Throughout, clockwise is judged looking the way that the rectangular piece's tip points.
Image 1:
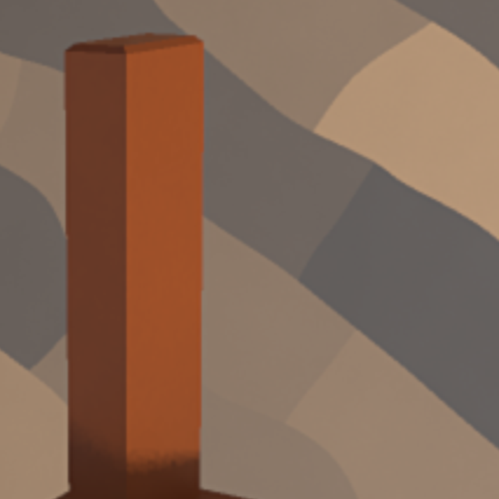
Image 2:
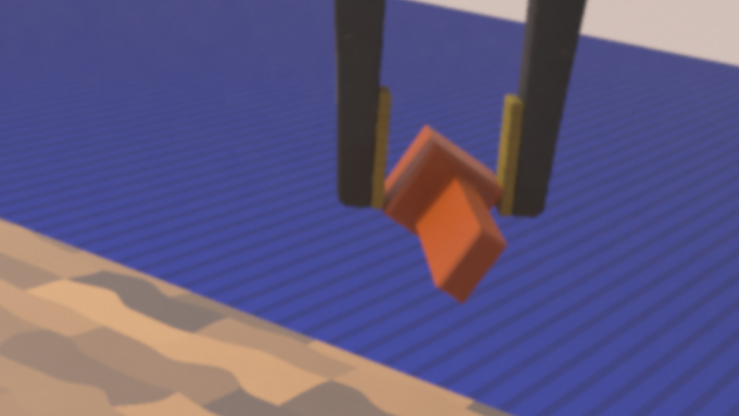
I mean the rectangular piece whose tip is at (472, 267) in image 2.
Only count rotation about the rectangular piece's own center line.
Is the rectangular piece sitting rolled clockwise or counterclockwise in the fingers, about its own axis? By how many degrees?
31.0 degrees counterclockwise

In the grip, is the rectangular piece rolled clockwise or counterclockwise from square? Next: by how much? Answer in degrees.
31.0 degrees counterclockwise
